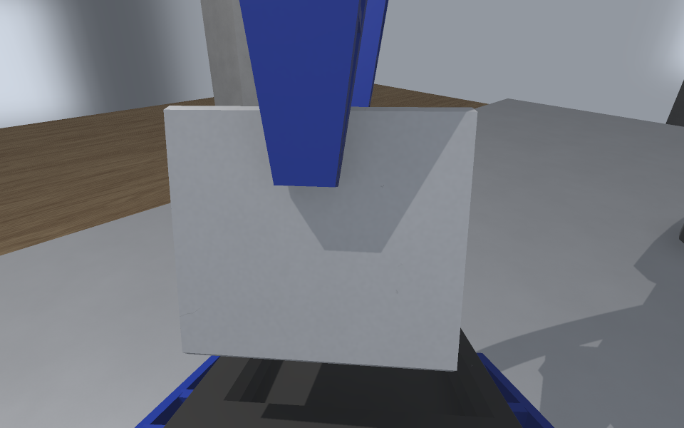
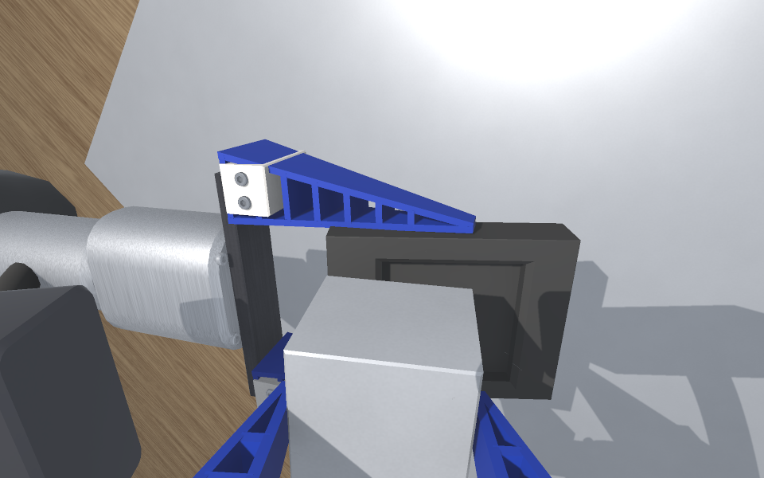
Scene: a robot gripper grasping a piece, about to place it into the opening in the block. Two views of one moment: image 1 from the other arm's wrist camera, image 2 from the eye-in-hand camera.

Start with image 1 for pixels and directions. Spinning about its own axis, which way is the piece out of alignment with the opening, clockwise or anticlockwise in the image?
It's out clockwise.
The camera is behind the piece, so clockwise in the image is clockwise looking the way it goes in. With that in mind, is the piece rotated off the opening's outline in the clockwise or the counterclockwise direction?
It's rotated off in the clockwise direction.
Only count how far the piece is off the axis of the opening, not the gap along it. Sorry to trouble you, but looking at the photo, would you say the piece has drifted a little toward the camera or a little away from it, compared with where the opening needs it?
toward
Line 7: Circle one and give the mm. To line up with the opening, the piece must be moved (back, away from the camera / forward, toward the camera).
Back, away from the camera, 18.2 mm
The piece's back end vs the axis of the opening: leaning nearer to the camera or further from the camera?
nearer
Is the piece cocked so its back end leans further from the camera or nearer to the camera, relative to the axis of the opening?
nearer
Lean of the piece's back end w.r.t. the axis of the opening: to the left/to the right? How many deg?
left, 1°
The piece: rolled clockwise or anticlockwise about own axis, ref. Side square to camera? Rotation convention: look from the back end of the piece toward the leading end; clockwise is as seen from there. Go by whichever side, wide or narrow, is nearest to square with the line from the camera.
clockwise
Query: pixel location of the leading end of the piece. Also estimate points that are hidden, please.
(331, 305)
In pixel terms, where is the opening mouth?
(358, 348)
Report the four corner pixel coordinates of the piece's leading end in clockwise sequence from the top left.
(263, 267), (422, 274), (451, 371), (187, 353)
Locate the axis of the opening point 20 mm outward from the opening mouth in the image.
(361, 269)
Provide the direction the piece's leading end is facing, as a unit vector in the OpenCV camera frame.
[-0.01, 0.98, 0.20]
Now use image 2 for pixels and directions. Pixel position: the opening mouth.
(449, 328)
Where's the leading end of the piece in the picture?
(394, 342)
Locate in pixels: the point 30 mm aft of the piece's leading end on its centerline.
(381, 417)
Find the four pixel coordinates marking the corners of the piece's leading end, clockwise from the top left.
(329, 276), (469, 289), (455, 404), (330, 388)
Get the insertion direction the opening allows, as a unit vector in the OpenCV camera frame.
[0.03, -0.36, 0.93]
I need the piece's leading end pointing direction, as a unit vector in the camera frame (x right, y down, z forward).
[0.13, -0.35, 0.93]
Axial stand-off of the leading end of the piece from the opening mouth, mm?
17.2 mm
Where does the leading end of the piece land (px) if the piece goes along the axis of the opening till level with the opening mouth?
(395, 312)
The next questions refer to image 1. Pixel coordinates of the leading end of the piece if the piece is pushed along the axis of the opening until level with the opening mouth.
(329, 387)
